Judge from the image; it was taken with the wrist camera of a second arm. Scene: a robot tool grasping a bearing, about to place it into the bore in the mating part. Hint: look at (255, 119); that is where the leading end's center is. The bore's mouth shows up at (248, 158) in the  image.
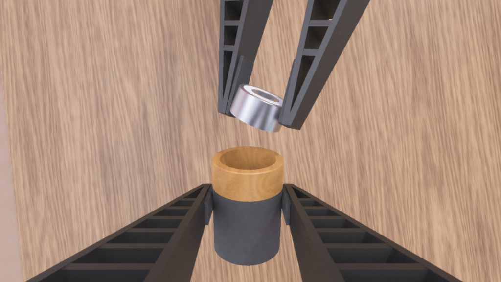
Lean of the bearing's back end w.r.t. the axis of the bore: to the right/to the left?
Right
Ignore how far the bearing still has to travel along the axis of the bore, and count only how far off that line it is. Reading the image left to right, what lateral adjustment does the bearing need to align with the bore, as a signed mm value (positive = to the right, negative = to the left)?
-2.6 mm
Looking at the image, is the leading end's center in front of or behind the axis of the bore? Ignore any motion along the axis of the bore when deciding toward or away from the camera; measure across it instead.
Behind
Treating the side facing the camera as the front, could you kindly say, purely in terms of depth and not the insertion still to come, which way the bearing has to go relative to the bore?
Toward the front
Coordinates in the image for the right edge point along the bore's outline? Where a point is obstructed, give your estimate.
(276, 158)
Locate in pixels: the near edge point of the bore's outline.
(247, 170)
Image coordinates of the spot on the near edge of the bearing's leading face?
(254, 127)
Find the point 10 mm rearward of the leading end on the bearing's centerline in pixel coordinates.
(265, 96)
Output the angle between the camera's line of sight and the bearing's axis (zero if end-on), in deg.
74
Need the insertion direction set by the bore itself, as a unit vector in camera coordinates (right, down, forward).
[-0.01, 0.95, 0.32]
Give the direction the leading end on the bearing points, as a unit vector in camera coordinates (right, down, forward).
[-0.38, 0.86, 0.33]
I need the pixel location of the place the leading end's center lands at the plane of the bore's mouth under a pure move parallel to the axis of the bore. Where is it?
(254, 154)
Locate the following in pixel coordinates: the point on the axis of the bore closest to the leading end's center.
(248, 121)
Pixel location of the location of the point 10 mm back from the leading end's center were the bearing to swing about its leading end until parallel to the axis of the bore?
(255, 94)
